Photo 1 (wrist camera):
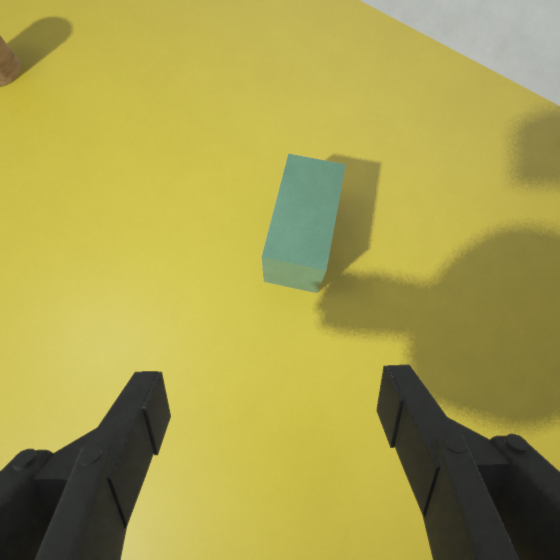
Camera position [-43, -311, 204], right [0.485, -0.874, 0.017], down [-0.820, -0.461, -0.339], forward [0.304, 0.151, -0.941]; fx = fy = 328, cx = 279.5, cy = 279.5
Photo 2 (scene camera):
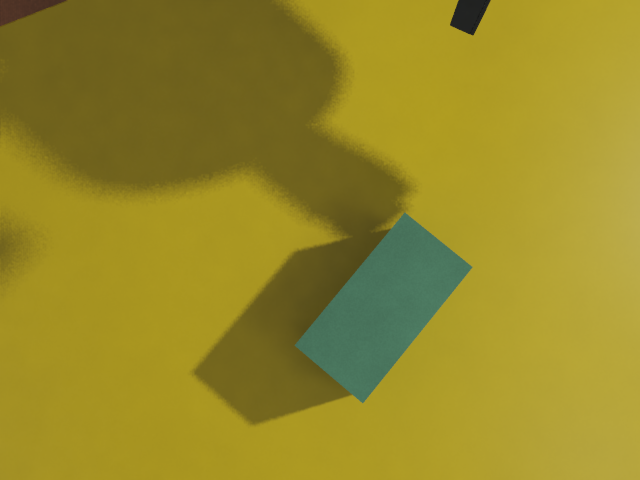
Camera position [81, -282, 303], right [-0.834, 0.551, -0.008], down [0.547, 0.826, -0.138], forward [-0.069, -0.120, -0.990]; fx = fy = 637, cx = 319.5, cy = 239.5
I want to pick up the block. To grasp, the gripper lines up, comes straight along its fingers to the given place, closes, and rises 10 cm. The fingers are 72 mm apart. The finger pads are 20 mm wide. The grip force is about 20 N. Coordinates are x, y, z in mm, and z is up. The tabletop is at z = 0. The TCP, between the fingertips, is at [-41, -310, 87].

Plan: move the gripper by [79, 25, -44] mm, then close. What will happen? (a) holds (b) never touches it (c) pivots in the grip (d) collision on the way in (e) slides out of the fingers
a

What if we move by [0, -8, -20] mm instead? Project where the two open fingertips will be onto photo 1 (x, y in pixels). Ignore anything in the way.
[200, 405] and [383, 400]

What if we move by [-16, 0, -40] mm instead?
[173, 430] and [337, 425]

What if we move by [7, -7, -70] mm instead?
[224, 390] and [357, 387]
